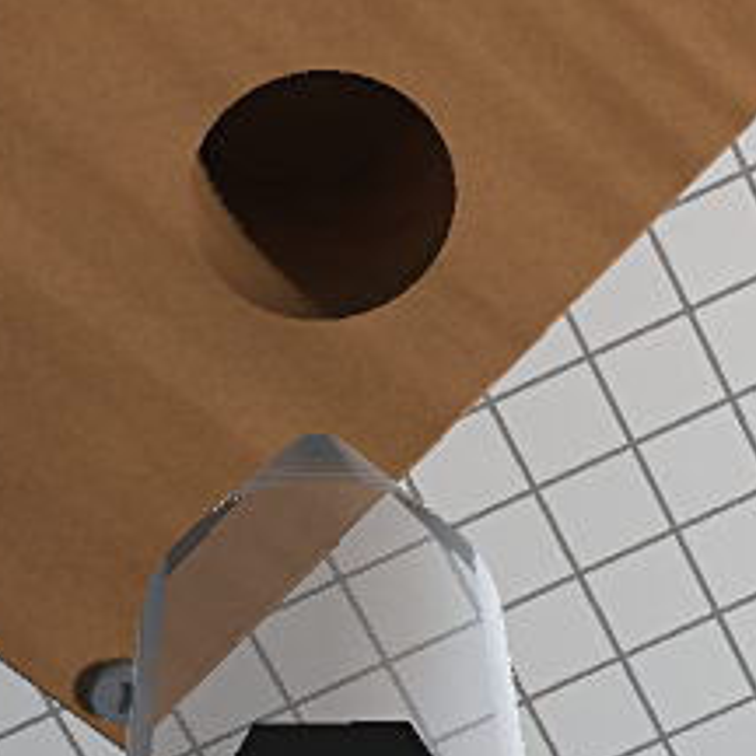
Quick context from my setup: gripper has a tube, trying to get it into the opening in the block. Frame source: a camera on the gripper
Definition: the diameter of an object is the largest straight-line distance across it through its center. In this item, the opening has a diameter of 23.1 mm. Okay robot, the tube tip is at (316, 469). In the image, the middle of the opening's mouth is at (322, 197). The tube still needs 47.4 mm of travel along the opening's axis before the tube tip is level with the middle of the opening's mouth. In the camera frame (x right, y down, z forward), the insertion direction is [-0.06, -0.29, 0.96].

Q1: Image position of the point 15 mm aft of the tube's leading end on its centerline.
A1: (320, 595)
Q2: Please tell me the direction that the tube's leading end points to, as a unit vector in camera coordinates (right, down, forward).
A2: [-0.01, -0.33, 0.94]
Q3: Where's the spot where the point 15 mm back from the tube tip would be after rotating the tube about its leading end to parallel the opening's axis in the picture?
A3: (330, 585)
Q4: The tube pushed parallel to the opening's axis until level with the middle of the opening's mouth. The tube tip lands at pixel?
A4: (283, 204)
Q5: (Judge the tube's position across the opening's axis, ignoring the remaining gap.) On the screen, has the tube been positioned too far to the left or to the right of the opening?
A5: It has been positioned too far to the left.
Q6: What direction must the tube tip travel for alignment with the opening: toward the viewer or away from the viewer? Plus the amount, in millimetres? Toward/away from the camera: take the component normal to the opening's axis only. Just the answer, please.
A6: Toward, 0.1 mm
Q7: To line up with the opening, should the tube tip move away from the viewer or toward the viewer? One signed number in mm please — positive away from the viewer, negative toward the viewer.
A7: -0.1
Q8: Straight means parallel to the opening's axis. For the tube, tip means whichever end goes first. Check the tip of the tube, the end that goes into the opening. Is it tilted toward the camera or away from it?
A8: Toward the camera
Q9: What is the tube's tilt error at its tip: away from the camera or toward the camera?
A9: The tip is off by 2° toward the camera.
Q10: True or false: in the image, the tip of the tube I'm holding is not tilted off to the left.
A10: True
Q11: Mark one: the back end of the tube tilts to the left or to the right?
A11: left
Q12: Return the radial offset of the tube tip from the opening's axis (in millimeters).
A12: 3.3 mm
